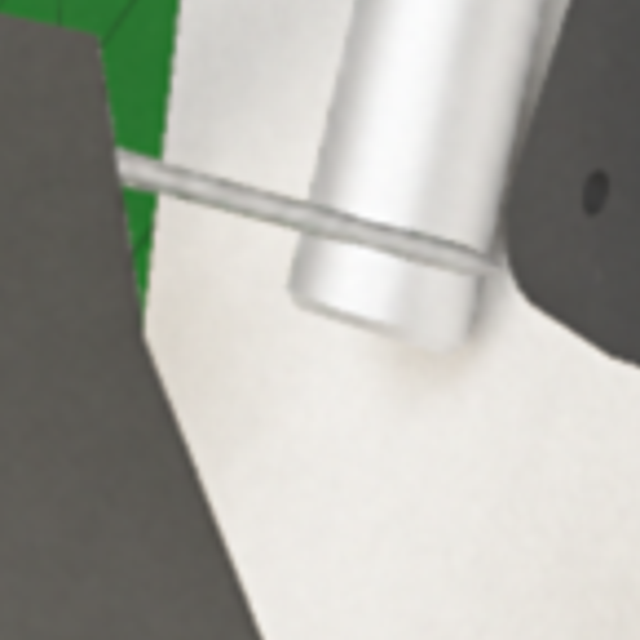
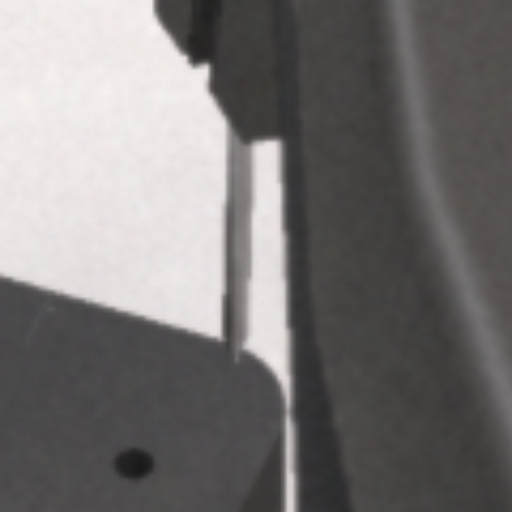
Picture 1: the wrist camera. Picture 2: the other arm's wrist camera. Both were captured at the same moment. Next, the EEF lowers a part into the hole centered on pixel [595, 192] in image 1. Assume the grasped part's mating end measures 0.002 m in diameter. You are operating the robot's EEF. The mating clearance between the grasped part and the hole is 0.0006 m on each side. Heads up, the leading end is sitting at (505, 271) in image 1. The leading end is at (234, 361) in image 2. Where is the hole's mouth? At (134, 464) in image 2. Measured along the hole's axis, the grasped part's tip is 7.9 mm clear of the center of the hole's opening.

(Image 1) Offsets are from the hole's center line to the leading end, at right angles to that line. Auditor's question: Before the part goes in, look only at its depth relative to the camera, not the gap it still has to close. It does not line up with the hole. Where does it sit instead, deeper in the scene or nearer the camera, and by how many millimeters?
Nearer the camera, 5.0 mm
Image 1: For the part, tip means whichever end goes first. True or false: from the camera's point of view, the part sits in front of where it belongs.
True
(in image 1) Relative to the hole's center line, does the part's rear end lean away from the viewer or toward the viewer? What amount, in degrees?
away, 2°
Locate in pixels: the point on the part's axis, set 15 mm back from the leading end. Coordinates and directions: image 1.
(290, 212)
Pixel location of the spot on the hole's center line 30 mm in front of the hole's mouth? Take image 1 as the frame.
(191, 68)
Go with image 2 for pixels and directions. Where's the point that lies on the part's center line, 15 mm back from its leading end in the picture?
(238, 222)
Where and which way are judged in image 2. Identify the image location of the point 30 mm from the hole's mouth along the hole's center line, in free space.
(127, 172)
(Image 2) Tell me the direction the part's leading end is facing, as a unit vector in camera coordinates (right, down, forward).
[0.00, 0.75, 0.66]
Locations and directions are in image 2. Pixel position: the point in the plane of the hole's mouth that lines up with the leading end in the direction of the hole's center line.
(234, 433)
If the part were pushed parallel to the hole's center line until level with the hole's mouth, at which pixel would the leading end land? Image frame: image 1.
(613, 303)
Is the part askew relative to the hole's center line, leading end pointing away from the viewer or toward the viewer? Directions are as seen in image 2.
away
